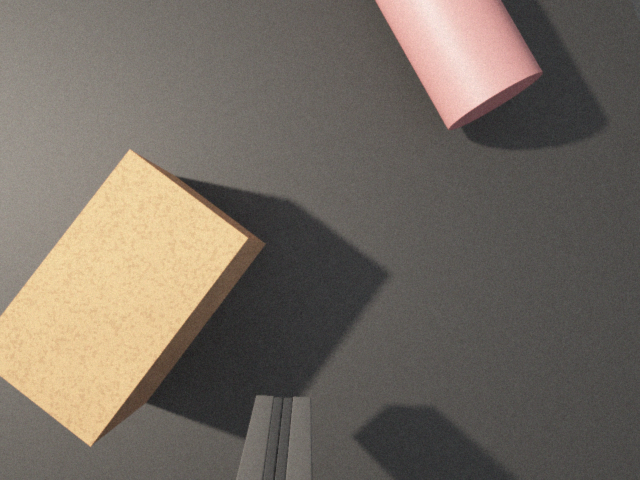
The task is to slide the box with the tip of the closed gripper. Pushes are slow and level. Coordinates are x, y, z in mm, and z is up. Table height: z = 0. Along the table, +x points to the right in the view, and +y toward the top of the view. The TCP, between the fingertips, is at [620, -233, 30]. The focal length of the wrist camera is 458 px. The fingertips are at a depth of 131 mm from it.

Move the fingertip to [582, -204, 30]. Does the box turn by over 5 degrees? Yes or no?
No

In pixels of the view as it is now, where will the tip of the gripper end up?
[152, 315]

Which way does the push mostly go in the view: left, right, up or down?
left
